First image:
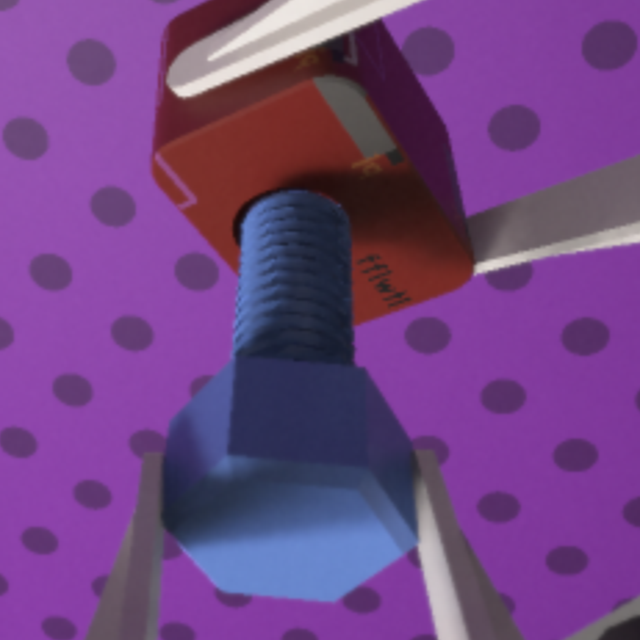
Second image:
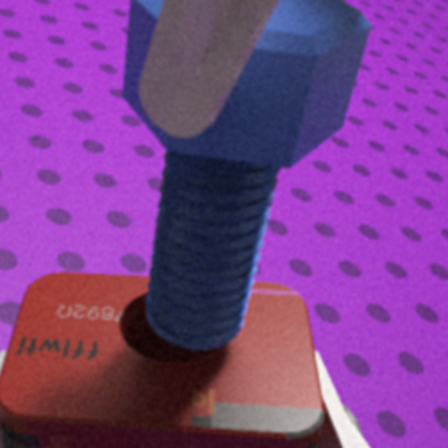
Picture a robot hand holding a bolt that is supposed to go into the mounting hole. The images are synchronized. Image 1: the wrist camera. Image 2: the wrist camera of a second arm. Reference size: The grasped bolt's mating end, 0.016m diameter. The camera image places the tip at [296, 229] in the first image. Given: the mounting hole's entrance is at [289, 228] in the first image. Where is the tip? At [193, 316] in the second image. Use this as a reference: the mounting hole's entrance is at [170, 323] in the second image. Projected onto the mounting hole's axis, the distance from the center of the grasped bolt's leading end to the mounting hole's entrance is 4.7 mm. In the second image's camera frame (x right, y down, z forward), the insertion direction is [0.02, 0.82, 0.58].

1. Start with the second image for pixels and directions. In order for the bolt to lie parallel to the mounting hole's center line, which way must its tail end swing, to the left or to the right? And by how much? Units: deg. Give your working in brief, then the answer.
Tip at [193, 316]
30 mm back along its center line: [223, 152]
If it were straight, that would be at [203, 152]
The difference has a component of 20.6 px to the right
At about 7.49 px/mm, that's 20.6 / 7.49 = 2.8 mm
Its tail end leans asin(2.8 / 30) = 5° that way, so its tip points to the left
Answer: Left, 5°
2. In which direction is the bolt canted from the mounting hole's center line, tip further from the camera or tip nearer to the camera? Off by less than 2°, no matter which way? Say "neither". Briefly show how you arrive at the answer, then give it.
If it were straight, the bolt would be seen about 47° from end-on
It's seen about 48° from end-on
Its tail end leans 48 - 47 = 1° further from the camera, so its tip points nearer to the camera
Answer: neither
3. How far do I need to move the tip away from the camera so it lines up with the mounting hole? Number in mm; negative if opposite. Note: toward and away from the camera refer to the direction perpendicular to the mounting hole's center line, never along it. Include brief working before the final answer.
The second image: tip at [193, 316], mounting hole at [170, 323]
The first image: tip at [296, 229], mounting hole at [289, 228]
Let g be the gap along the axis, d the offset away from the second image's camera, and s the offset to the right in the second image
s ≈ 3.7 mm
In the second image it looks 1.3 mm out along the axis: 0.72 g + 0.7 d - 0.01 s = 1.3
In the first image it looks 1.0 mm across the axis (right is positive): -0.89 d - 0.45 s = 1.0
Solving: g = 4.8 mm, d = -3.0 mm
Answer: 3.0
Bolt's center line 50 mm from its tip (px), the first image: [287, 534]
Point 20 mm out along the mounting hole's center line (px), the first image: [294, 333]
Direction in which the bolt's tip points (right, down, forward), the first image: [0.07, -0.64, 0.77]
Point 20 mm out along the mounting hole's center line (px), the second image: [173, 226]
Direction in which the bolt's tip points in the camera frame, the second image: [-0.08, 0.82, 0.57]
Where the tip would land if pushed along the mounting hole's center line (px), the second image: [192, 337]
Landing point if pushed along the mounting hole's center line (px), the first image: [295, 206]
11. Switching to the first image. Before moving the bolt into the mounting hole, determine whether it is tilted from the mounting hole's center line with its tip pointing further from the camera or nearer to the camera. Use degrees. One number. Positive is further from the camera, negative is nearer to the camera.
4
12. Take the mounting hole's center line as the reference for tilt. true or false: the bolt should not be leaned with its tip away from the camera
true
